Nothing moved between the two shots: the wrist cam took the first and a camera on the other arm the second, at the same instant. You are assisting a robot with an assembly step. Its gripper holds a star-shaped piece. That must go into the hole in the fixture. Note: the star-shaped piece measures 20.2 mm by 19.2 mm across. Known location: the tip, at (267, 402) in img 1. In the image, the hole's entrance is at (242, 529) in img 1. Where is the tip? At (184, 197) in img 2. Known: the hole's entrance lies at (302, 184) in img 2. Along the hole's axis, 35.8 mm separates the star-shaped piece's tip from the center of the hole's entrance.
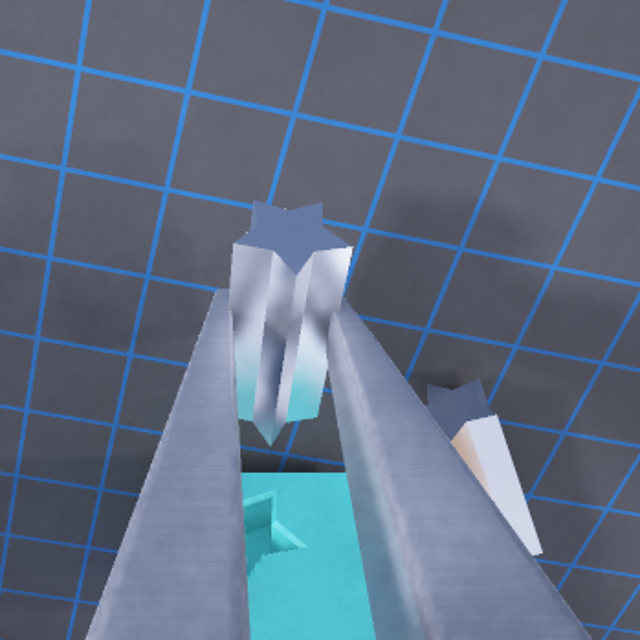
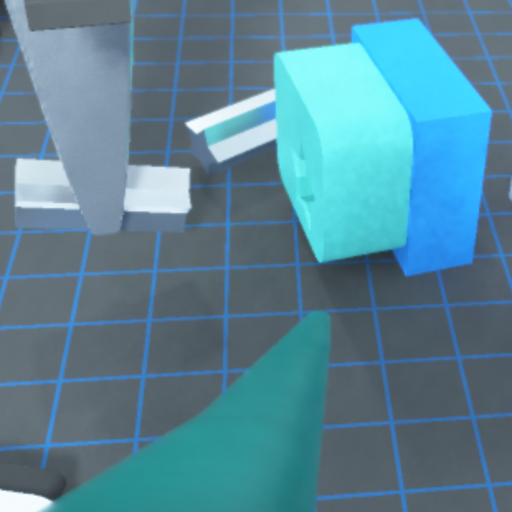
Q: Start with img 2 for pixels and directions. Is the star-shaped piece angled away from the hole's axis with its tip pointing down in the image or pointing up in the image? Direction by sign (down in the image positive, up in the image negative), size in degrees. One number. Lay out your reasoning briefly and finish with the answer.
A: Tip at (184, 197)
30 mm back along its center line: (81, 193)
If it were straight, that would be at (82, 214)
The difference has a component of 21.2 px up in the image
At about 3.42 px/mm, that's 21.2 / 3.42 = 6.2 mm
Its rear end leans asin(6.2 / 30) = 12° that way, so its tip points down in the image
Answer: 12
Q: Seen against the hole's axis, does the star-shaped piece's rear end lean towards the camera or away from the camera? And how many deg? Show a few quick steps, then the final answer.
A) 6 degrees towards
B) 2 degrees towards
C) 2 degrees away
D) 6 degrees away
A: If it were straight, the star-shaped piece would be seen about 85° from end-on
It's seen about 79° from end-on
Its rear end leans 85 - 79 = 6° towards the camera, so its tip points away from the camera
Answer: A
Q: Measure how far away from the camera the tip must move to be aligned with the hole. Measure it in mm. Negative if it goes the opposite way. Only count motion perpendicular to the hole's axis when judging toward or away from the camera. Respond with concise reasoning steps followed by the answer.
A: Img 2: tip at (184, 197), hole at (302, 184)
Img 1: tip at (267, 402), hole at (242, 529)
Let g be the gap along the axis, d the offset away from img 2's camera, and s the offset downward in img 2
s ≈ -1.8 mm
In img 2 it looks 36.0 mm out along the axis: 0.98 g + 0.2 d = 36.0
In img 1 it looks 4.7 mm across the axis (right is positive): 0.77 d - 0.64 s = 4.7
Solving: g = 35.8 mm, d = 4.6 mm
Answer: -4.6
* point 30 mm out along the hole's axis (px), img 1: (244, 428)
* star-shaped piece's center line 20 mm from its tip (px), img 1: (276, 339)
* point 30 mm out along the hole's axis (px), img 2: (206, 200)
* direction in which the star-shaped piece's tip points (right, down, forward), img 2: [0.91, 0.02, 0.40]
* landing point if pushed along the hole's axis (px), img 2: (298, 179)
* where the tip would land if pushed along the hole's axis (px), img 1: (262, 525)
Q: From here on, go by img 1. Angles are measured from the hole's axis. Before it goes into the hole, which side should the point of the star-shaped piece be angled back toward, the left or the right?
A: It should be angled back toward the right.
